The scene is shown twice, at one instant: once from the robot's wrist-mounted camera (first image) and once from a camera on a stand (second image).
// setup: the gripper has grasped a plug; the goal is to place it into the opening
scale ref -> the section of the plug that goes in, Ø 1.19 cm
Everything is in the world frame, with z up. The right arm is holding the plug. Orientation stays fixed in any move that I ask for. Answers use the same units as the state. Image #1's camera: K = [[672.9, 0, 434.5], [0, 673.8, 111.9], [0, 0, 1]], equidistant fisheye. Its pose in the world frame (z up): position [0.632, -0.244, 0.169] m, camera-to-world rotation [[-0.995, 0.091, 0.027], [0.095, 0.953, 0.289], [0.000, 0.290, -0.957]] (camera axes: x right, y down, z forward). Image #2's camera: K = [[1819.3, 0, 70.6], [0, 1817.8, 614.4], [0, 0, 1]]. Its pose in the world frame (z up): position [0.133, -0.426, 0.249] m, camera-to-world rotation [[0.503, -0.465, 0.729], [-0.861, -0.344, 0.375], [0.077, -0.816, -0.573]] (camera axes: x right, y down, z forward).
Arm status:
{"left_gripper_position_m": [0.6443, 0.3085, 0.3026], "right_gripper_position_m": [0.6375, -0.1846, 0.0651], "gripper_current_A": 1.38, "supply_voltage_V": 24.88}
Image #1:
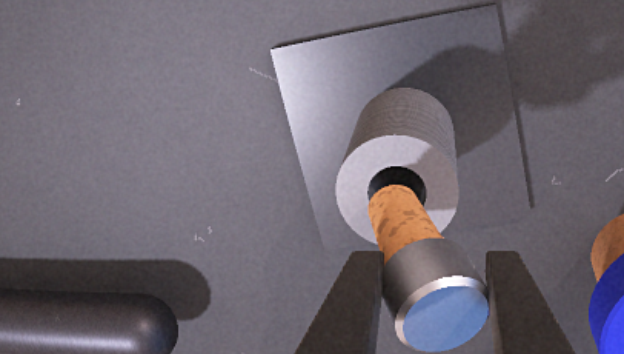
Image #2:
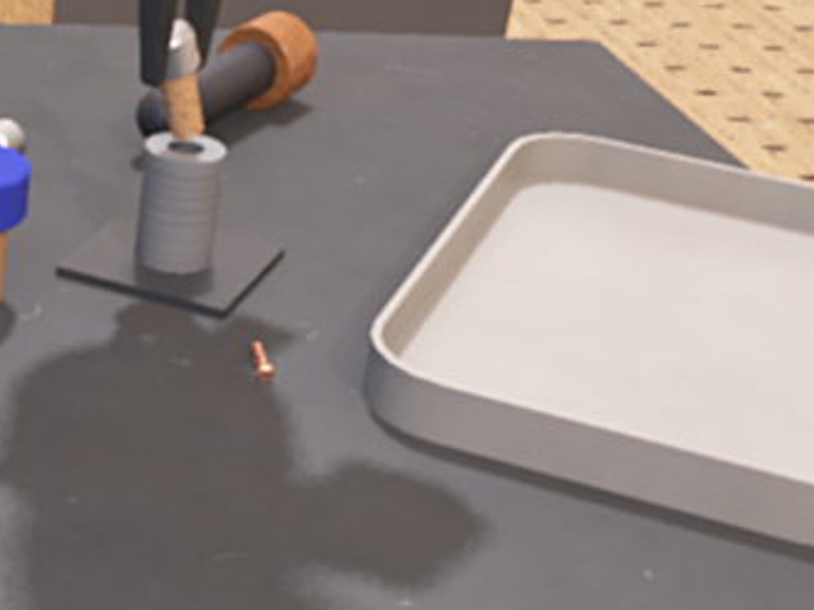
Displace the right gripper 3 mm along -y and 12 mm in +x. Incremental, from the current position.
[0.0120, -0.0030, 0.0000]
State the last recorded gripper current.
1.38 A
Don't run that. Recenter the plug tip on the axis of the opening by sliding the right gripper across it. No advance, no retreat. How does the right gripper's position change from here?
[-0.0007, -0.0005, 0.0000]
